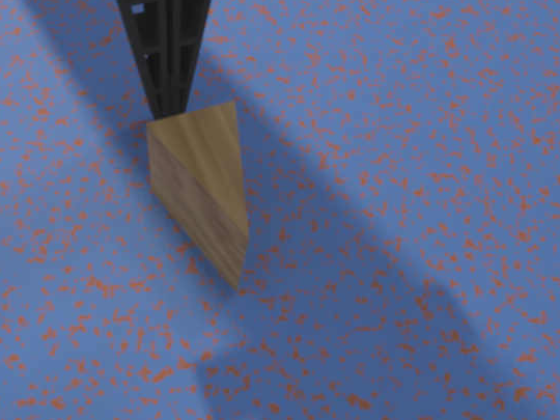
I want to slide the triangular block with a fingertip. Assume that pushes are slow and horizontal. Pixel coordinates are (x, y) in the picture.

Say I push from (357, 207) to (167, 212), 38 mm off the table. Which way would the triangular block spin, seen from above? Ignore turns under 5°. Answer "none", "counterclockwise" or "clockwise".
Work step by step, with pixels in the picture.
In the picture, it goes mostly left.
The center of mass is at (206, 186). Projected to the push's height, it's at (207, 160).
The push's line passes below the center of mass.
Pushing left, below the center of mass, turns it clockwise.
Answer: clockwise
